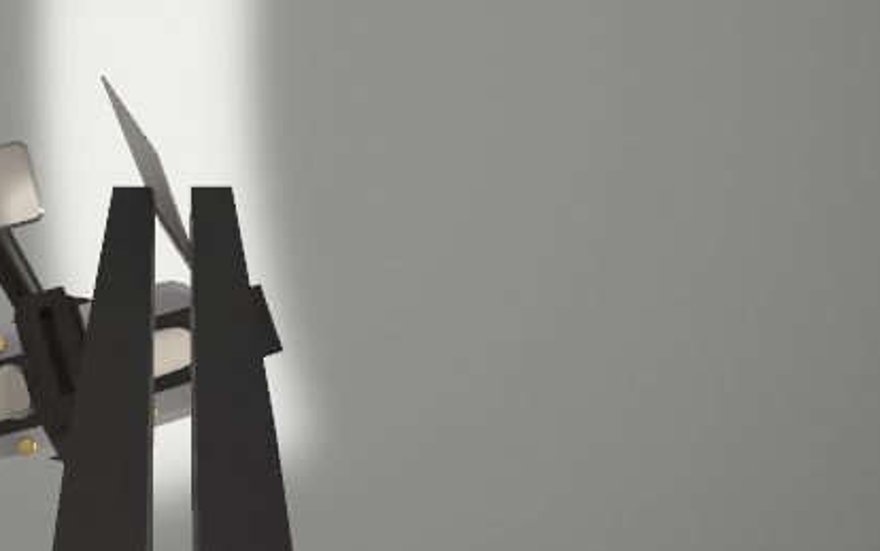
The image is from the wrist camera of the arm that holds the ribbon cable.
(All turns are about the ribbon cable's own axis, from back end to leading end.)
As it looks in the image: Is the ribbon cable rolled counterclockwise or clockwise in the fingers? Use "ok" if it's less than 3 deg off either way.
Counterclockwise
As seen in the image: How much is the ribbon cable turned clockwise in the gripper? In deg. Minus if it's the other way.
-30
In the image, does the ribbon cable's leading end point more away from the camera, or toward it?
Away
